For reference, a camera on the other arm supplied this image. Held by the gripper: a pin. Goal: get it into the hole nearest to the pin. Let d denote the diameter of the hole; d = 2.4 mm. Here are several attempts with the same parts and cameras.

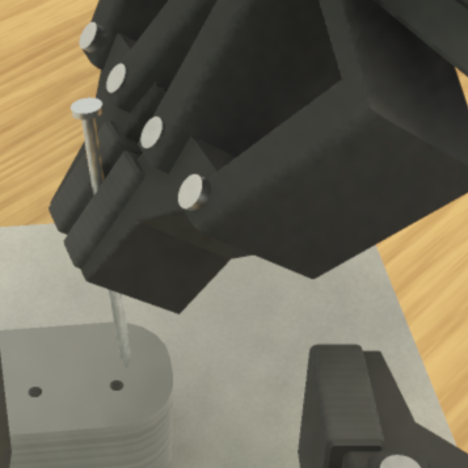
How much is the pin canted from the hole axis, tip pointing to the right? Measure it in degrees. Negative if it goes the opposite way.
+5

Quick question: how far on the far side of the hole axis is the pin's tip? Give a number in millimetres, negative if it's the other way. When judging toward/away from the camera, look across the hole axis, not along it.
-0.5

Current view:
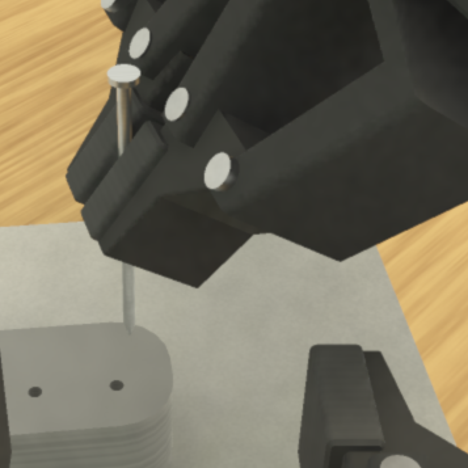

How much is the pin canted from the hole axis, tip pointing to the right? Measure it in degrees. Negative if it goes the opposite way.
0

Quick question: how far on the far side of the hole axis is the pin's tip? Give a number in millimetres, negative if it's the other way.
+0.6

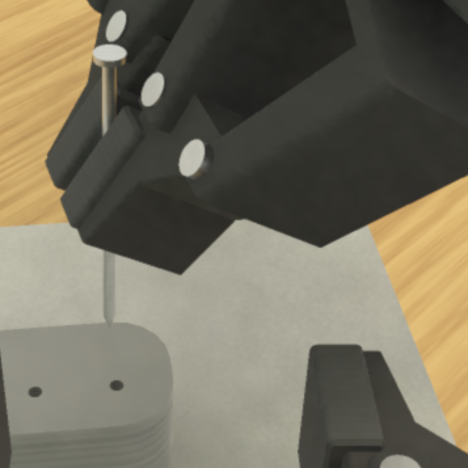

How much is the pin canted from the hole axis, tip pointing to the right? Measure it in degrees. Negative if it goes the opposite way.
-2

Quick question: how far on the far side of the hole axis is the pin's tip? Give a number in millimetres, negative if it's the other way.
-0.3

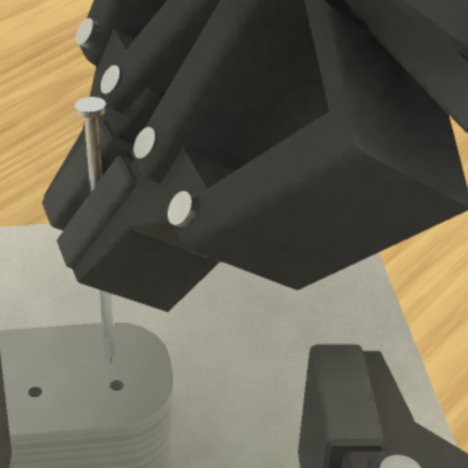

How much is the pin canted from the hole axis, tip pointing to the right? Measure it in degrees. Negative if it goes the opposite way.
+2

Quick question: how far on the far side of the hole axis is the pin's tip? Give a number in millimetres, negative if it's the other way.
+2.7
